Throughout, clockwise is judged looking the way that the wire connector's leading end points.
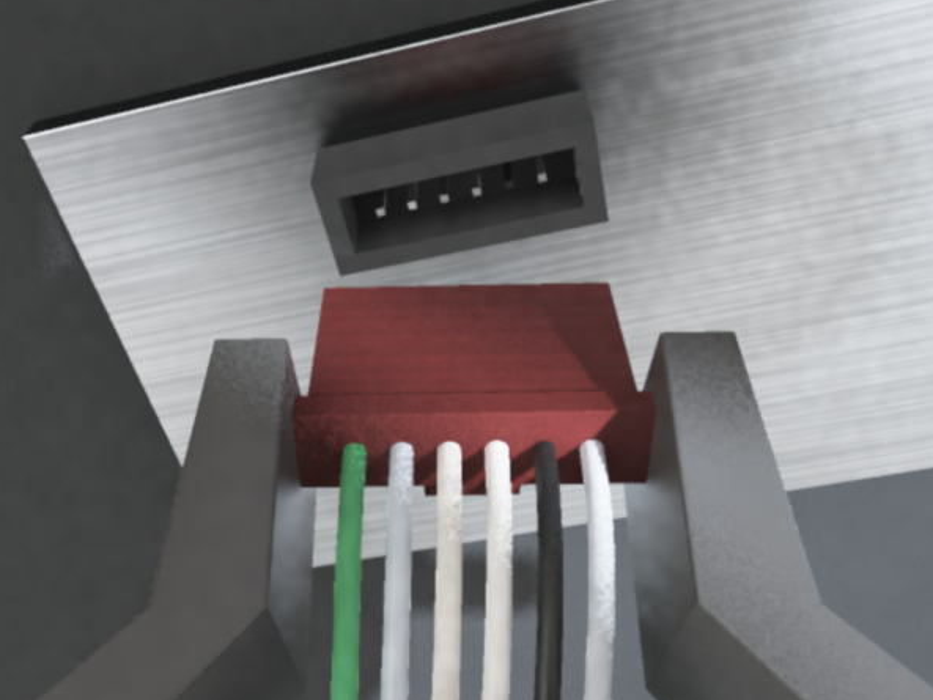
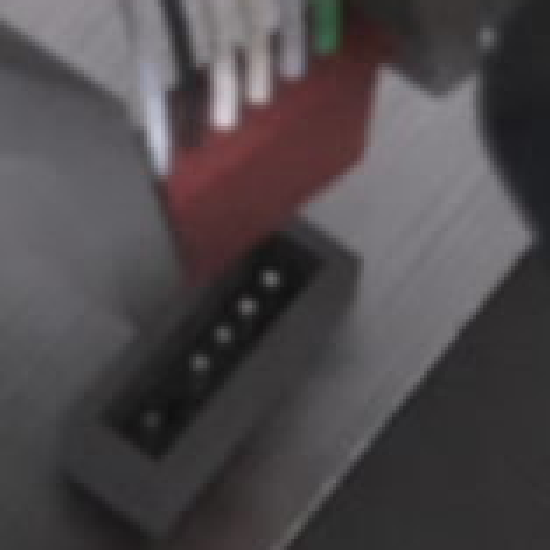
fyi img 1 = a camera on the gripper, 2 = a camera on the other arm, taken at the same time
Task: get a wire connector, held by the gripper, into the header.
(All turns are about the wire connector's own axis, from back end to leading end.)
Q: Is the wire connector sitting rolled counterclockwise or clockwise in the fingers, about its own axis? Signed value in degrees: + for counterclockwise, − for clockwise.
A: 0
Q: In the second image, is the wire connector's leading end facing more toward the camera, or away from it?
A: away
